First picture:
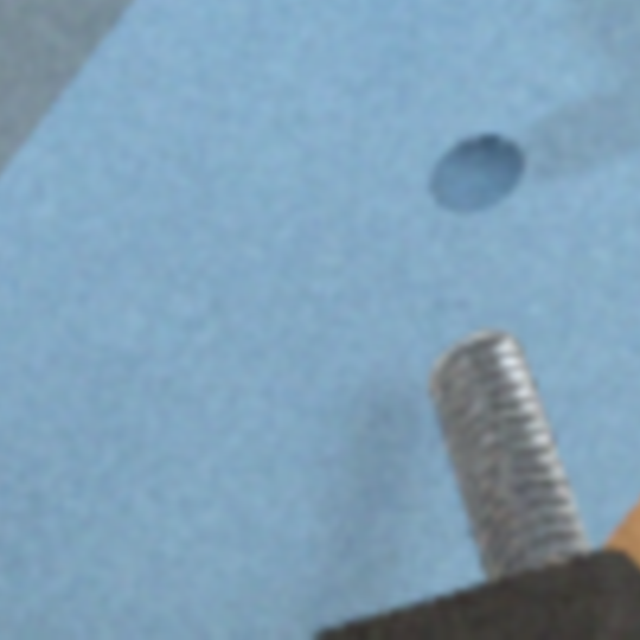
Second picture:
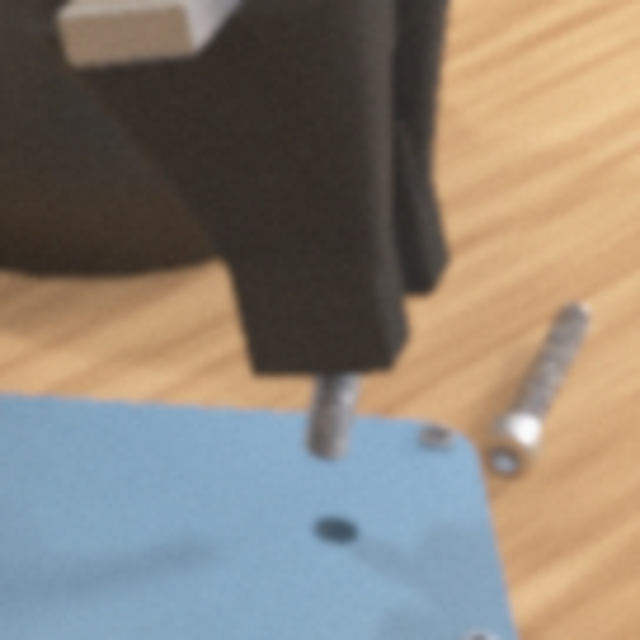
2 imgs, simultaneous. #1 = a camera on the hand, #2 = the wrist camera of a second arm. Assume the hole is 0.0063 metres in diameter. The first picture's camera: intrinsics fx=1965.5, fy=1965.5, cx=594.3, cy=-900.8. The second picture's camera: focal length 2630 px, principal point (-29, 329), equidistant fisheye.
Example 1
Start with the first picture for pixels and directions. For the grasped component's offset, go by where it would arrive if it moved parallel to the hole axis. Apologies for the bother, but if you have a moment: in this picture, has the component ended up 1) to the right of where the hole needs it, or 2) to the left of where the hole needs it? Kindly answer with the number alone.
2
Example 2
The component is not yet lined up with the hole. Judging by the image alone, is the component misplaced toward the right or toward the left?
Toward the left
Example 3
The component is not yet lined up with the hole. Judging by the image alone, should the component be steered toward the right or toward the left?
Toward the right
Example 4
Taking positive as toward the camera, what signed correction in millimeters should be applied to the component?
+1 mm
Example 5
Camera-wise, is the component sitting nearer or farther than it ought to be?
farther
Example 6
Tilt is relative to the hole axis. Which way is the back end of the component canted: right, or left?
It's canted right.
